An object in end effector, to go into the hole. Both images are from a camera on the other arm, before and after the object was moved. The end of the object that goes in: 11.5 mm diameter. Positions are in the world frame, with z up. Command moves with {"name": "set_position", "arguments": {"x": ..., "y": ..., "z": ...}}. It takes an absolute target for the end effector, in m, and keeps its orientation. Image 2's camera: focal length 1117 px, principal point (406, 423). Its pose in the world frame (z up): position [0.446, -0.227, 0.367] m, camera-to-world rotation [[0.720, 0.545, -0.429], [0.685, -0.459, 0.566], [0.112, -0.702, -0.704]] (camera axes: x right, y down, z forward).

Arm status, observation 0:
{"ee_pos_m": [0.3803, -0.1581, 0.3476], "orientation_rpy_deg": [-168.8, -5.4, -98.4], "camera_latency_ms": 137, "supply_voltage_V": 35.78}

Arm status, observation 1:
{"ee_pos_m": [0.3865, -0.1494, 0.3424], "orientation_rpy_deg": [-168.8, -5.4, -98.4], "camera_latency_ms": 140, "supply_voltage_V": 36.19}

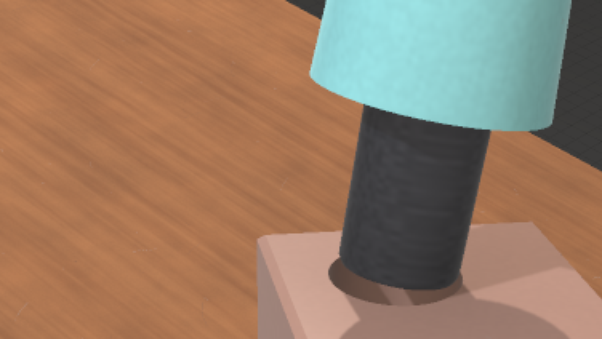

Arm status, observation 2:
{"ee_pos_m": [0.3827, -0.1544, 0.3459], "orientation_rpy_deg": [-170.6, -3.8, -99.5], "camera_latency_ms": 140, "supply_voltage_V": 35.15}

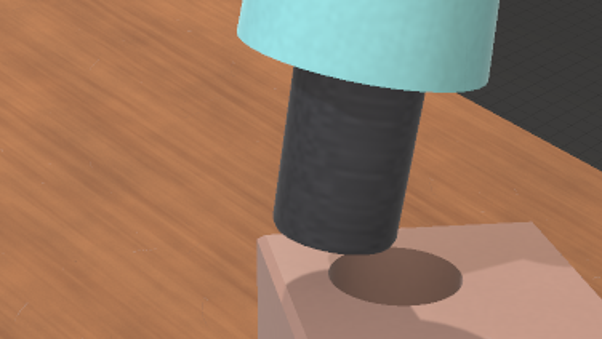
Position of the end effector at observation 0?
[0.3803, -0.1581, 0.3476]

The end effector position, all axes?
[0.3827, -0.1544, 0.3459]

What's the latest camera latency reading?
140 ms
